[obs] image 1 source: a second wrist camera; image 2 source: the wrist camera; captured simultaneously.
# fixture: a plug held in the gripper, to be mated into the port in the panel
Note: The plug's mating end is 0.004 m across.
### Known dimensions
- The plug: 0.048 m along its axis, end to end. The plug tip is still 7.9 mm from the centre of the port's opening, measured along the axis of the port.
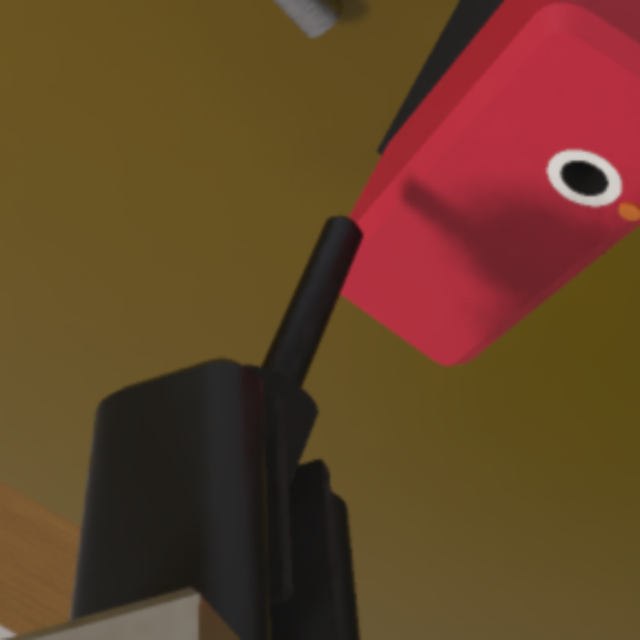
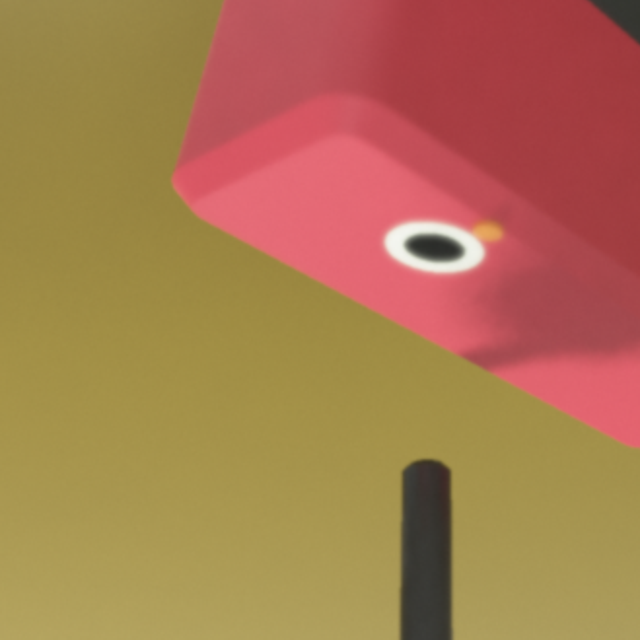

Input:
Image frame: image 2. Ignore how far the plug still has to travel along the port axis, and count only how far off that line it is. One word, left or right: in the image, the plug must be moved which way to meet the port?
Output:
left
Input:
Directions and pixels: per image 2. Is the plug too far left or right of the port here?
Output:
right
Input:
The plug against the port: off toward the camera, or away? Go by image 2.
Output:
away
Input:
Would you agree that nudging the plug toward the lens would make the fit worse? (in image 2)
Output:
No
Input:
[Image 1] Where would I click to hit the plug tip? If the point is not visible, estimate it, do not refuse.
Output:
(346, 224)
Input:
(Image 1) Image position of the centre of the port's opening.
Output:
(584, 178)
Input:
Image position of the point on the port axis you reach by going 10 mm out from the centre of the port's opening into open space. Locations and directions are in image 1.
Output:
(558, 258)
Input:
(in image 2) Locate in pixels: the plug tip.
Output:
(426, 464)
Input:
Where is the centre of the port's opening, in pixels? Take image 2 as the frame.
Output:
(434, 247)
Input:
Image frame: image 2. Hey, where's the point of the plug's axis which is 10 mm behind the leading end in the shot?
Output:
(426, 592)
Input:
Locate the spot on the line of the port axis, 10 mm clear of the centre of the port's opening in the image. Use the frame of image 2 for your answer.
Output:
(414, 383)
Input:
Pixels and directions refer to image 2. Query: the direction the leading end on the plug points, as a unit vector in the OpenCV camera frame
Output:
[-0.03, -0.85, 0.53]
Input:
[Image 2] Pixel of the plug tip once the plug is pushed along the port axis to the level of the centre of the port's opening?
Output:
(439, 373)
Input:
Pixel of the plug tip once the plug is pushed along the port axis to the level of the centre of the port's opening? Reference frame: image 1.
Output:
(376, 170)
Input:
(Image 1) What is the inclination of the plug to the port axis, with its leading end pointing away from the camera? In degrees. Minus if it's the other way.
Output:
-6
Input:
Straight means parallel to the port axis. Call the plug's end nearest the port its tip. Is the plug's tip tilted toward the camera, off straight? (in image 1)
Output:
Yes.
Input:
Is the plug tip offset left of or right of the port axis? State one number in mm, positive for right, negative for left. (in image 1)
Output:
-18.5
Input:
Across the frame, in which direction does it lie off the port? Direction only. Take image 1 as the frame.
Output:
left
